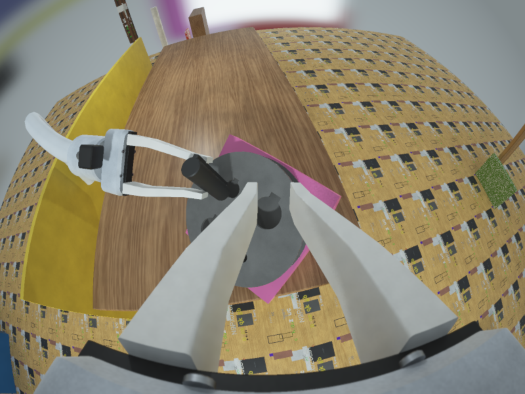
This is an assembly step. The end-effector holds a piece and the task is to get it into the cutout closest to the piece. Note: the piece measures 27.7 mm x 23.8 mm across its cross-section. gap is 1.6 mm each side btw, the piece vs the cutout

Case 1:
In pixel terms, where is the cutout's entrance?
(231, 189)
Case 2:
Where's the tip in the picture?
(222, 192)
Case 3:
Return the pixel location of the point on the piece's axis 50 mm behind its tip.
(205, 179)
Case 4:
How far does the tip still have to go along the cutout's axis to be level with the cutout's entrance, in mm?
Hard to tell at this size: about 0 to 33 mm. A closer look would help.
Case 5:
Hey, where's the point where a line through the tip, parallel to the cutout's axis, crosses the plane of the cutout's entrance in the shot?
(232, 192)
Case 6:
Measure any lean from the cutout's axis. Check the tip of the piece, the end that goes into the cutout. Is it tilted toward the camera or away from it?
Away from it
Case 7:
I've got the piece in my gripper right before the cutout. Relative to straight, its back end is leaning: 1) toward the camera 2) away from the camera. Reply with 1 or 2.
1
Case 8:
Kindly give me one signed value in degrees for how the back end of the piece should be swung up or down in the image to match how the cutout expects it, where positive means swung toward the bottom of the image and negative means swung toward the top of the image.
+18.4°
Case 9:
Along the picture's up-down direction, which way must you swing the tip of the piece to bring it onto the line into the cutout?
Upward
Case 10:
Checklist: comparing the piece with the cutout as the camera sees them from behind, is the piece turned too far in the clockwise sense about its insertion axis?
No
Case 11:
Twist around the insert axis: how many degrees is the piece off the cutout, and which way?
17.4°, counterclockwise
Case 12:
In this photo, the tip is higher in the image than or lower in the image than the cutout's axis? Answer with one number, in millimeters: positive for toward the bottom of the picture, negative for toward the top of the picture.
5
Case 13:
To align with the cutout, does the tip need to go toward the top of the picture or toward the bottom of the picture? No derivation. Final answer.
up
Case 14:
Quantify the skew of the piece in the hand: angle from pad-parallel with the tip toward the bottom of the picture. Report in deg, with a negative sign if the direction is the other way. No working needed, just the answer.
24.4
